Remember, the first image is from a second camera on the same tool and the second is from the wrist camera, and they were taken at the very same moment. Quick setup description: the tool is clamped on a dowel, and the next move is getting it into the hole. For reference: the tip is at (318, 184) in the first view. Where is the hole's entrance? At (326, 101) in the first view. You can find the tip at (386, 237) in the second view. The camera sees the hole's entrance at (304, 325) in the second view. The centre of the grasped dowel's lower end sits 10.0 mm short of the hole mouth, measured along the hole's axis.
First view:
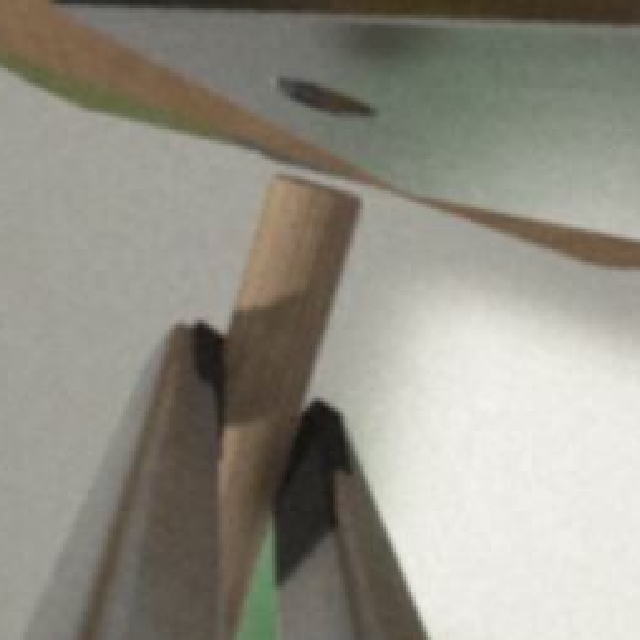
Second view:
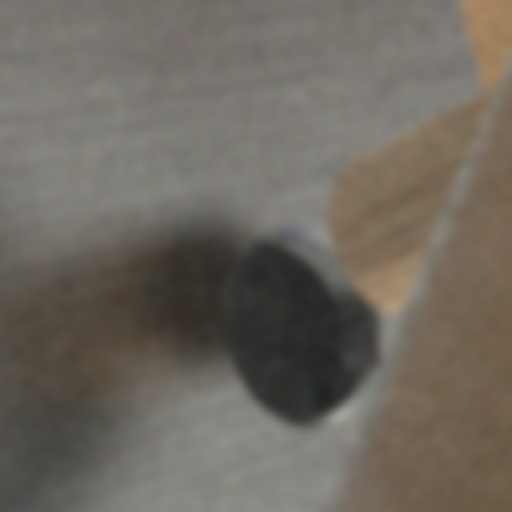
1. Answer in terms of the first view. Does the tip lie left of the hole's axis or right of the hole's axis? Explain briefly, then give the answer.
Tip at (318, 184), hole at (326, 101)
Gap along the axis ≈ 10.0 mm
Pushed straight in, it lands at (343, 113)
Its miss has a component of 19.8 px right
Scale that way ≈ 7.7 px/mm
Offset = 19.8 / 7.7 = 2.6 mm
Answer: right

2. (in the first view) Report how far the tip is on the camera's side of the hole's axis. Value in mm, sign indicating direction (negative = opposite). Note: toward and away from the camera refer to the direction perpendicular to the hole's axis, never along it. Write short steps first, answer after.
The first view: tip at (318, 184), hole at (326, 101)
The second view: tip at (386, 237), hole at (304, 325)
Let g be the gap along the axis, d the offset away from the first view's camera, and s the offset to the right in the first view
s ≈ 2.6 mm
In the first view it looks 10.6 mm out along the axis: 0.98 g + 0.2 d = 10.6
In the second view it looks -4.4 mm across the axis (down is positive): -0.69 d - 0.72 s = -4.4
Solving: g = 10.1 mm, d = 3.7 mm
Answer: -3.7

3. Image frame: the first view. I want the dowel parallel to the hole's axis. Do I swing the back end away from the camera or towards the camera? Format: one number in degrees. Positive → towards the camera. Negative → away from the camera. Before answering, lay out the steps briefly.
If it were straight, the dowel would be seen about 83° from end-on
It's seen about 88° from end-on
Its back end leans 88 - 83 = 5° away from the camera, so its tip points towards the camera
Answer: 5
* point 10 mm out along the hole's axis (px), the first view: (301, 174)
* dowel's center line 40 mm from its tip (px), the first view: (235, 472)
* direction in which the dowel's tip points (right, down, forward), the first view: [0.27, -0.96, -0.07]
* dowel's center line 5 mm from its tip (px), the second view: (432, 214)
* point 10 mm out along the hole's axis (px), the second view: (393, 297)
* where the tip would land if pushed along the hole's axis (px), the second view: (298, 266)
